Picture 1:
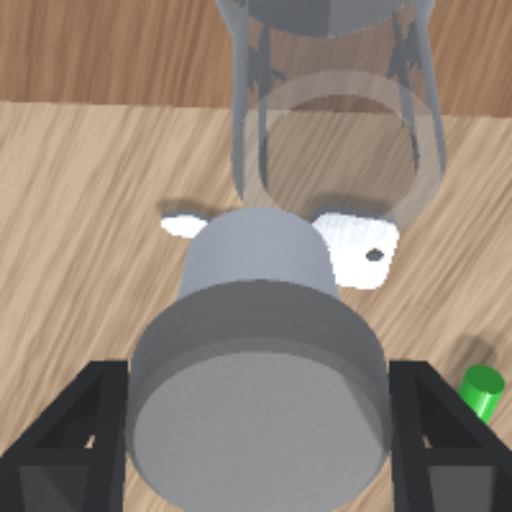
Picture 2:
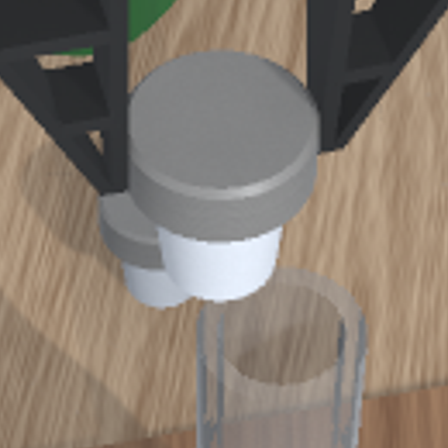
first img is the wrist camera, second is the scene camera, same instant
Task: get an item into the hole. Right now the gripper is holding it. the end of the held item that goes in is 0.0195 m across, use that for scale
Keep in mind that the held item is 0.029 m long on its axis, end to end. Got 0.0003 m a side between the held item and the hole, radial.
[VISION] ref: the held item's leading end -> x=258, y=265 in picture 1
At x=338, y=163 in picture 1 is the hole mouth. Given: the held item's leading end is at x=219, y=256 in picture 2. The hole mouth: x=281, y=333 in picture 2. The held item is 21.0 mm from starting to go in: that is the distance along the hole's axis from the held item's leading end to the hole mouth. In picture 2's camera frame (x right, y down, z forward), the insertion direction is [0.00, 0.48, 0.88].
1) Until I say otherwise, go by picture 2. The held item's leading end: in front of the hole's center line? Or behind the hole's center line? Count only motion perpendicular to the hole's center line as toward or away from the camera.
In front
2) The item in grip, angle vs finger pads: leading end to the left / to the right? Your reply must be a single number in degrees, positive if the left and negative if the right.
0.0
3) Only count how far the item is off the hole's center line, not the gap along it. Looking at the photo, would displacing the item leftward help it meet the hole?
No
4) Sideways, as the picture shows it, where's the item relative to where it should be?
Too far left
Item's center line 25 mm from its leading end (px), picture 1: x=258, y=418
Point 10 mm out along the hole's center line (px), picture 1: x=341, y=210
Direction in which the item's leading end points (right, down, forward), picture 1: [0.00, -0.67, 0.75]
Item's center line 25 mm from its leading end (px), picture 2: x=220, y=137
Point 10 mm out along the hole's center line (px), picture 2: x=283, y=292
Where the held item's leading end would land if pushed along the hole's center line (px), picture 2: x=219, y=344
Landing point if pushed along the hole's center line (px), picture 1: x=258, y=161
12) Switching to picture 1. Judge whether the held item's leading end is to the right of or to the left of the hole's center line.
Left
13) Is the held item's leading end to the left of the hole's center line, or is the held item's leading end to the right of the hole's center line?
Left
